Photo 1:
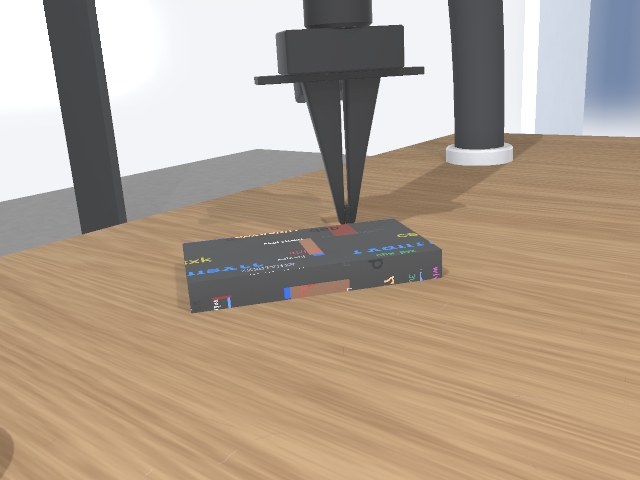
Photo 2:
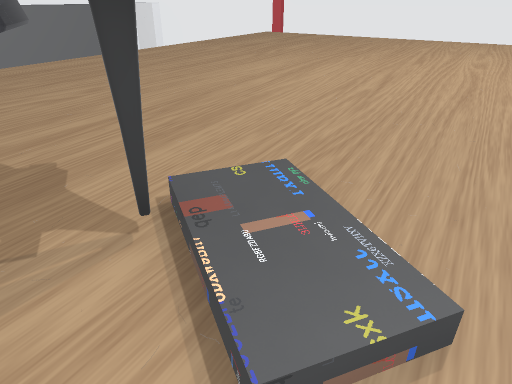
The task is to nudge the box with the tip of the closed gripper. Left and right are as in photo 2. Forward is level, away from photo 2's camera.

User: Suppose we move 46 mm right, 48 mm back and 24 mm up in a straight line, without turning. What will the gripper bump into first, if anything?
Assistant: Nothing
